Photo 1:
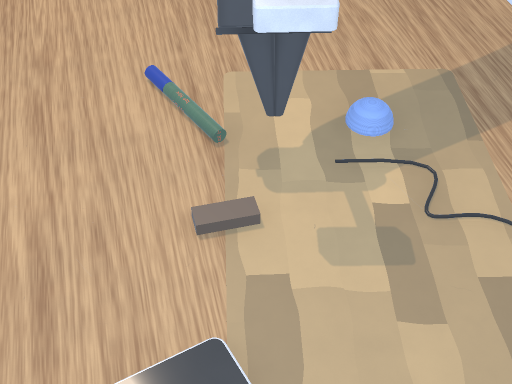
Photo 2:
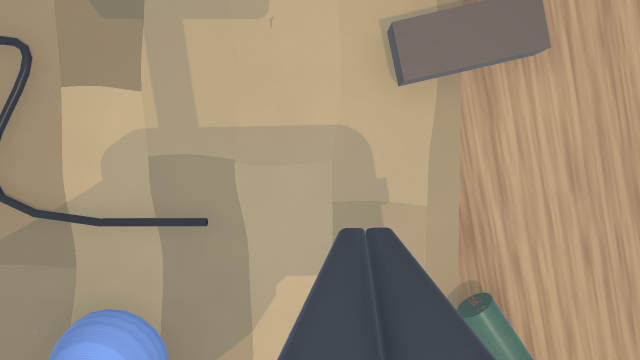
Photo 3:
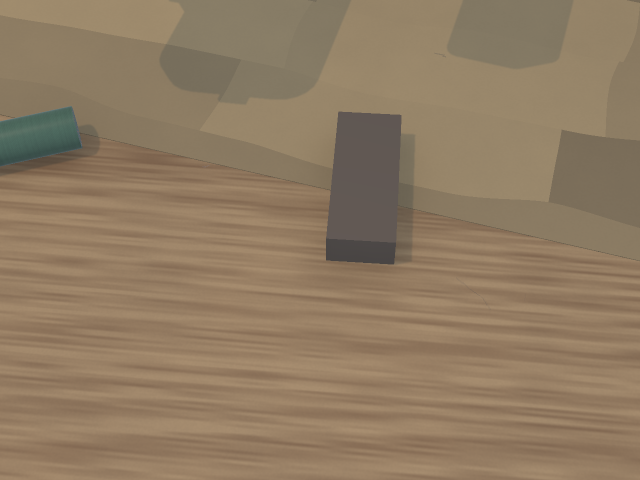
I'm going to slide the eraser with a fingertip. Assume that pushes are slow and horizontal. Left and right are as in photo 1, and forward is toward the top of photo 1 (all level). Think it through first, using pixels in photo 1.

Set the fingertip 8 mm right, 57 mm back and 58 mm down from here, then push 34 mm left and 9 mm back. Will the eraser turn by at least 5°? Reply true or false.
Center of mass: [225, 215]
Path: [282, 205] to [245, 211]
The line of the push goes through the center of mass.
That leaves almost no lever to turn it.
Answer: false
